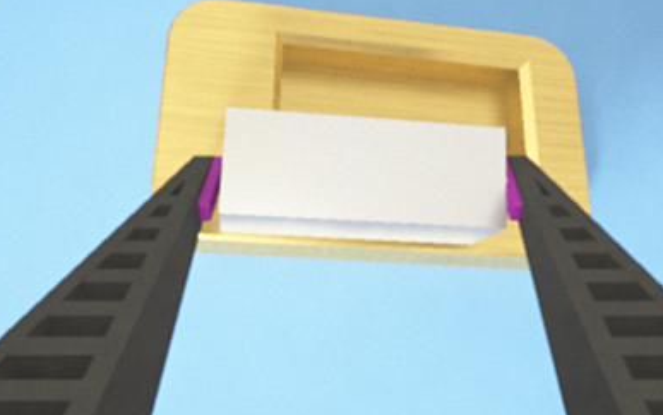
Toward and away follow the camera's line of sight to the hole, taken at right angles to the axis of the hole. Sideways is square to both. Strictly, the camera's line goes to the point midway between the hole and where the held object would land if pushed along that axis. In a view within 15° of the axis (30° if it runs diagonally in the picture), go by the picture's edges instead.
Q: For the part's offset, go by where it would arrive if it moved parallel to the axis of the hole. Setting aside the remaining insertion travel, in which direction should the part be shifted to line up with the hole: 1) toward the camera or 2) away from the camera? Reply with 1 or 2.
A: 2
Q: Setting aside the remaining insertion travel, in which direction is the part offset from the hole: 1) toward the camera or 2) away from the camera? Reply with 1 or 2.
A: 1
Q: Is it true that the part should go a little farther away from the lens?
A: Yes
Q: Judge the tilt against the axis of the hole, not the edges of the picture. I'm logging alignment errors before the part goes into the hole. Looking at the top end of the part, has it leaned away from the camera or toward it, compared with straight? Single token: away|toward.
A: toward
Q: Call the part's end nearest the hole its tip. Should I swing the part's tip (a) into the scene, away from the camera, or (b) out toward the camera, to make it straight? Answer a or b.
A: b
